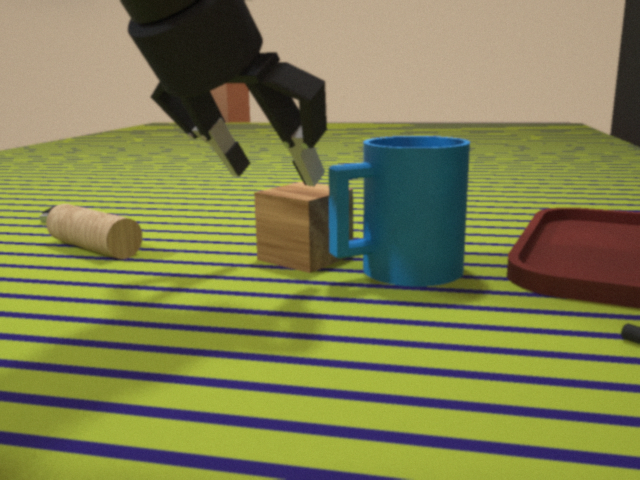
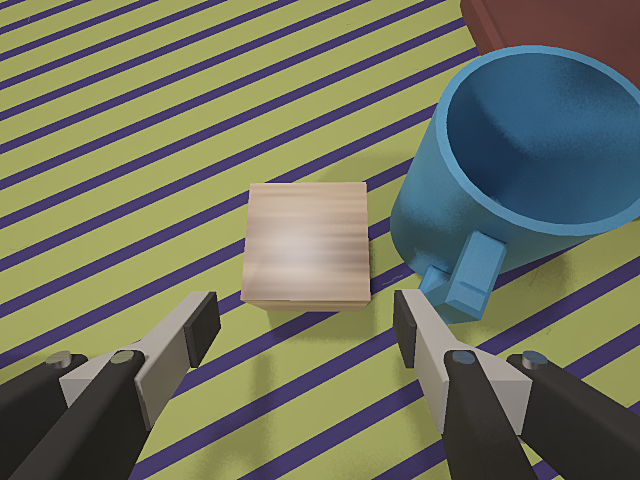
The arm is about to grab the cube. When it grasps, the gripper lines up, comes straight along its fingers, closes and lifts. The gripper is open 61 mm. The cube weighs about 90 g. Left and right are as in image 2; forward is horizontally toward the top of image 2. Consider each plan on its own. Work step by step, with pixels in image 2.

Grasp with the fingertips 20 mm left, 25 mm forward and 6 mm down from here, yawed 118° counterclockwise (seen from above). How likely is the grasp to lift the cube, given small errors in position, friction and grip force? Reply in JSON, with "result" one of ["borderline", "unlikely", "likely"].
Open fingertips: (226, 184) and (291, 315)
Their height above the table: 64 mm
Way in: clear.
Between the pads: nothing. They close 8 mm short of it.
Answer: {"result": "unlikely"}

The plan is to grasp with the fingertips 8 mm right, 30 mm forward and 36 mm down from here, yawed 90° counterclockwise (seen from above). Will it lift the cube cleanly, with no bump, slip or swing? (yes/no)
Open fingertips: (328, 195) and (330, 317)
Their height above the table: 34 mm
Way in: a finger hits the mug at (453, 96).
Answer: no

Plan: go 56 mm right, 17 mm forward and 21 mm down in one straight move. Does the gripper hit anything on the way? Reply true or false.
Path of the gripper's tip: (305, 309) to (444, 272)
Height above the table: 70 mm to 50 mm
After 7 mm, a finger hits the mug at (446, 302).
Answer: true
